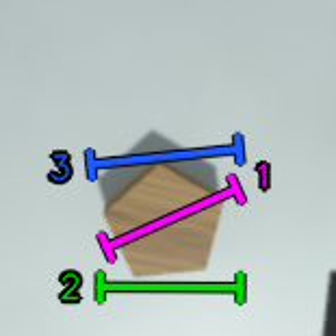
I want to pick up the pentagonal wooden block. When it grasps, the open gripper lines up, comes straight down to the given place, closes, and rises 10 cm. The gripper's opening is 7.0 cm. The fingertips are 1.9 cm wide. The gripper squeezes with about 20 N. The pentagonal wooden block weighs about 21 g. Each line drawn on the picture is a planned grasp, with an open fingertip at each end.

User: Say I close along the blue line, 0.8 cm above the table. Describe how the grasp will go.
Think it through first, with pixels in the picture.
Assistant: Open fingertips: (90, 164) and (238, 149)
Way in: clear.
The fingers overlap it by 0.9 cm from their tips.
They meet a corner or a slope.
That's too steep for friction to hold.
Answer: It slips out as the fingers close.
